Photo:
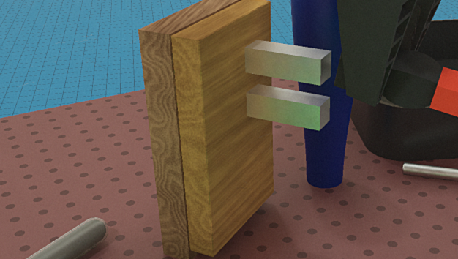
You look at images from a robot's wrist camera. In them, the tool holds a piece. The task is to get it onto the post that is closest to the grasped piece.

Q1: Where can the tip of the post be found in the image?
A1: (325, 68)

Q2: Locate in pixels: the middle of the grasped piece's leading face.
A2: (343, 58)

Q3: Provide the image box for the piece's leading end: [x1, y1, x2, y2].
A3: [333, 30, 353, 86]

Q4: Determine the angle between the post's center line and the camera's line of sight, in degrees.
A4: 69.7 degrees

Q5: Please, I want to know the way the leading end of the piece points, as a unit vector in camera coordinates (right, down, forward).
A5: [-0.93, -0.32, 0.18]

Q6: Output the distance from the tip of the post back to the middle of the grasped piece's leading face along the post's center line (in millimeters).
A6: 6.3 mm

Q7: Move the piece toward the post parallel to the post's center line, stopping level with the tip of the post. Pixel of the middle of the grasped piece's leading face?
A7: (328, 56)

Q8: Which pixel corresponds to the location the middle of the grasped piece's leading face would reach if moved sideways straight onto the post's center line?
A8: (340, 70)

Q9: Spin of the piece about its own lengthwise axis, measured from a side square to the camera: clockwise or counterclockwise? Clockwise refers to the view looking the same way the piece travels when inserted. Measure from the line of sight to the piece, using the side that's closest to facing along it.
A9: Counterclockwise

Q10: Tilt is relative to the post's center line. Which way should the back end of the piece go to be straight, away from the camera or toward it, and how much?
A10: Toward the camera, 10.9 degrees.

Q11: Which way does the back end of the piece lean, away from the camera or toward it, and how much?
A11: Away from the camera, 10.9 degrees.

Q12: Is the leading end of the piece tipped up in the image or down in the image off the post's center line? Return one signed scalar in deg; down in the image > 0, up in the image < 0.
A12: -8.1

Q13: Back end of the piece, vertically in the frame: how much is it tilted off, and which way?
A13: 8.1°, down
